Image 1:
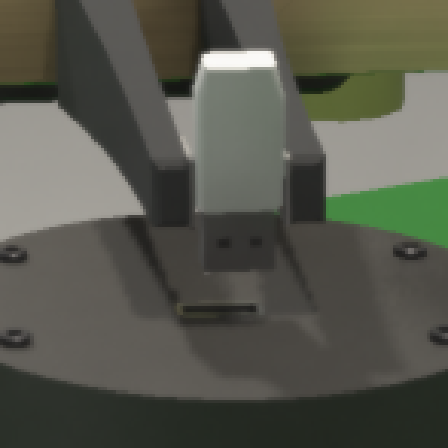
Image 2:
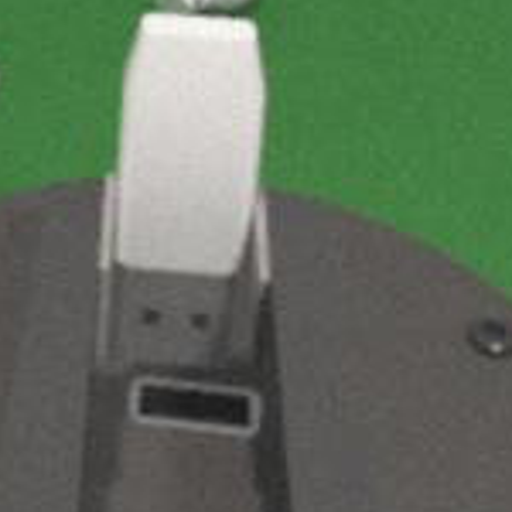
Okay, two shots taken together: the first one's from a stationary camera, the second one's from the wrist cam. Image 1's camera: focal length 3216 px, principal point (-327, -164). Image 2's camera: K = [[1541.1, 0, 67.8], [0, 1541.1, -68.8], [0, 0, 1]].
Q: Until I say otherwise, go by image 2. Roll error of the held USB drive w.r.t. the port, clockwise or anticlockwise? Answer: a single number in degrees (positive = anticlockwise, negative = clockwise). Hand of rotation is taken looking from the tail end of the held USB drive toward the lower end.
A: 3
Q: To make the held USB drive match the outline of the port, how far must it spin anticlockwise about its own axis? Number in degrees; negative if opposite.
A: -3
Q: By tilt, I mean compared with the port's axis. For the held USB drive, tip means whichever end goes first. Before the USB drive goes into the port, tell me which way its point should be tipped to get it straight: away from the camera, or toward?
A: Away
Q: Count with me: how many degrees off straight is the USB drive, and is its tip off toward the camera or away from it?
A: 11 degrees, toward the camera.
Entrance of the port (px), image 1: (219, 308)
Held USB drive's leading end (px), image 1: (237, 266)
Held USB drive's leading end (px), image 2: (171, 354)
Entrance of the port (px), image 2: (194, 405)
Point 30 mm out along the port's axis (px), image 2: (214, 187)
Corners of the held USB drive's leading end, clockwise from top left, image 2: (116, 338), (225, 347), (227, 370), (115, 361)
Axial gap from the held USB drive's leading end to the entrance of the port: 7.3 mm
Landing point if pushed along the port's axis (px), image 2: (167, 404)
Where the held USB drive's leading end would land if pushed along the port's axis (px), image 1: (238, 308)
